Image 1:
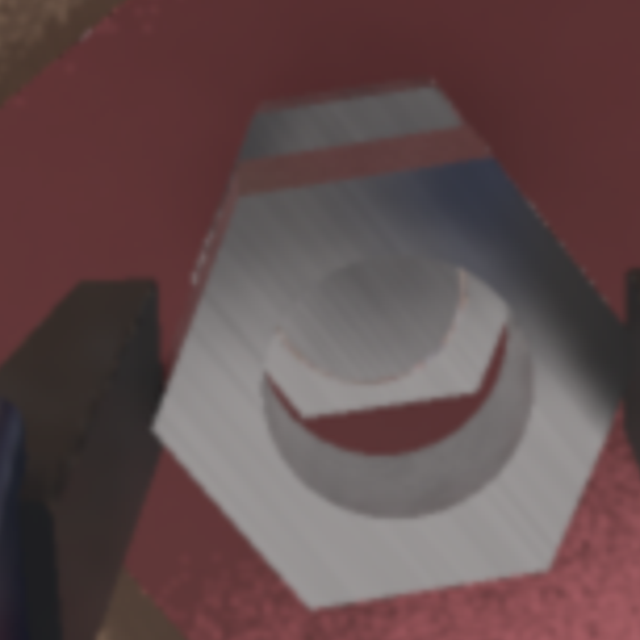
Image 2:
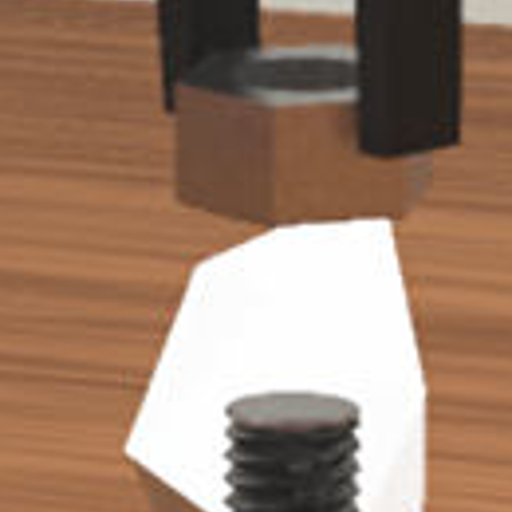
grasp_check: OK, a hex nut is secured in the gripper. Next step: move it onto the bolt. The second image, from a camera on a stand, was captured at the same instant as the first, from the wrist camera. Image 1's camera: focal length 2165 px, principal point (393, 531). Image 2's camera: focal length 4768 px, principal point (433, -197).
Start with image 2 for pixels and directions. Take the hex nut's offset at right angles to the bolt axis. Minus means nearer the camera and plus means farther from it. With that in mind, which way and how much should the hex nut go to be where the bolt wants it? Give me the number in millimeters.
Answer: +1 mm

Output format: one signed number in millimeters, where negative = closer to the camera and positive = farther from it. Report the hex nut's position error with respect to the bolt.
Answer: -1

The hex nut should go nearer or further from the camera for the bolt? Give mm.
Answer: Further, 1 mm.

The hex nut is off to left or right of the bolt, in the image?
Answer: Right

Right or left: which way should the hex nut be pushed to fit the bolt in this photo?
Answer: It should be pushed to the left.

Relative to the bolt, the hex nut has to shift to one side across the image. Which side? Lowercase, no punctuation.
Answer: left

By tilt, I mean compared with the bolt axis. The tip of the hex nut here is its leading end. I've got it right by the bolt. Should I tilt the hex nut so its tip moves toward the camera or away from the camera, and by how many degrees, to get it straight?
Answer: Tip toward the camera, 5°
